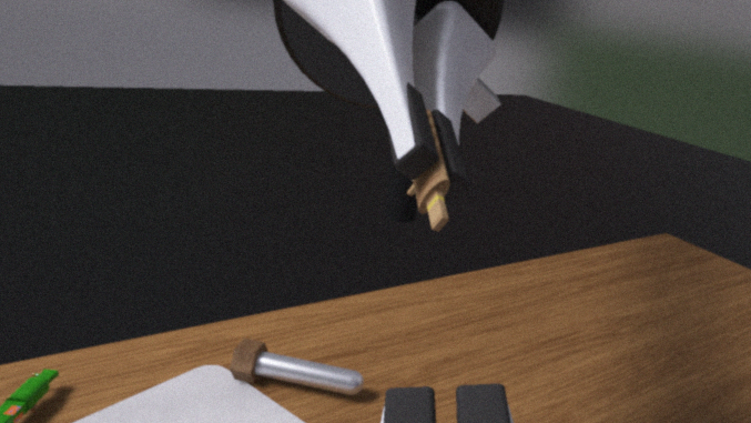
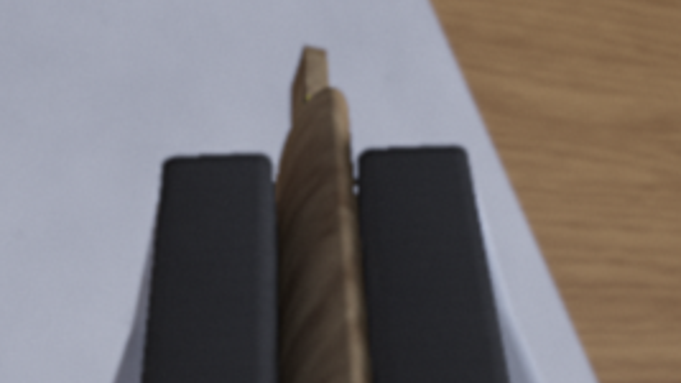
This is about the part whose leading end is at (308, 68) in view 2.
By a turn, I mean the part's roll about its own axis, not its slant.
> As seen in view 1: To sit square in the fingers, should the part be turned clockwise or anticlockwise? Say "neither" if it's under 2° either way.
clockwise
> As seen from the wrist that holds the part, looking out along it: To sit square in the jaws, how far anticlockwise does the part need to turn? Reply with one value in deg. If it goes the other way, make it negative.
17
